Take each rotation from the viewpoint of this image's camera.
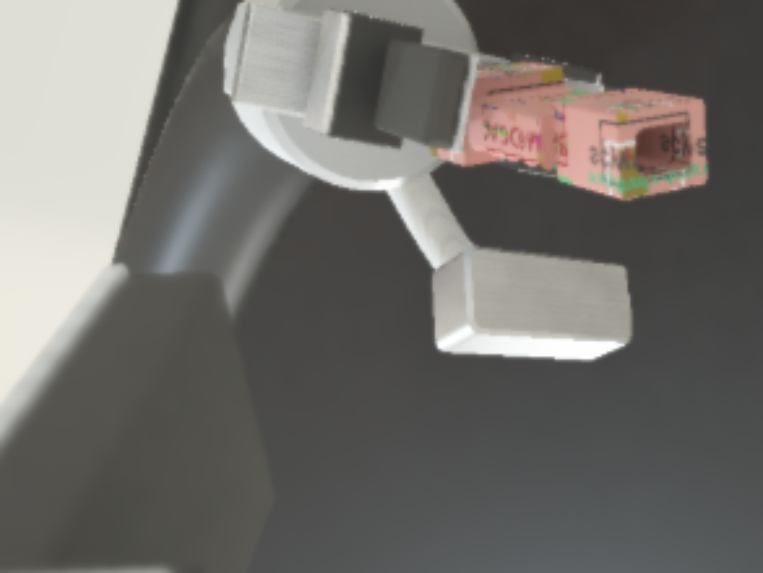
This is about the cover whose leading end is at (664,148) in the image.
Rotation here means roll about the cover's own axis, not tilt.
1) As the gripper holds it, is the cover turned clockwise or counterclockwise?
counterclockwise
